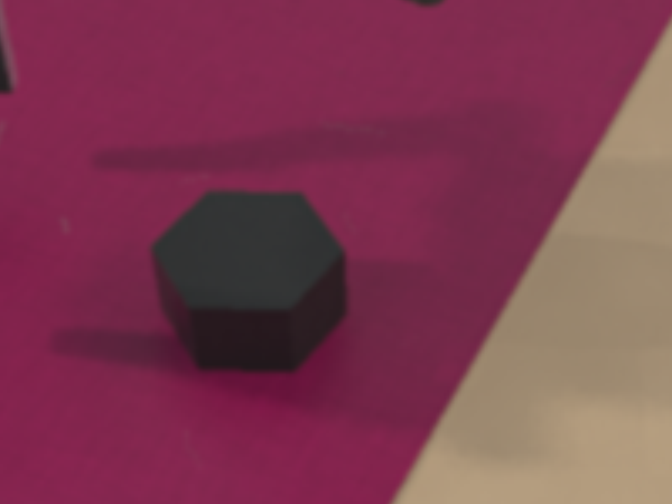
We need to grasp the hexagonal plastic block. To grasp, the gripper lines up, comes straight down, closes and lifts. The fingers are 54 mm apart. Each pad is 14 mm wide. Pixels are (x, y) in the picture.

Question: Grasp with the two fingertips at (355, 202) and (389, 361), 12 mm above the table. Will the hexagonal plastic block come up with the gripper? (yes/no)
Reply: no
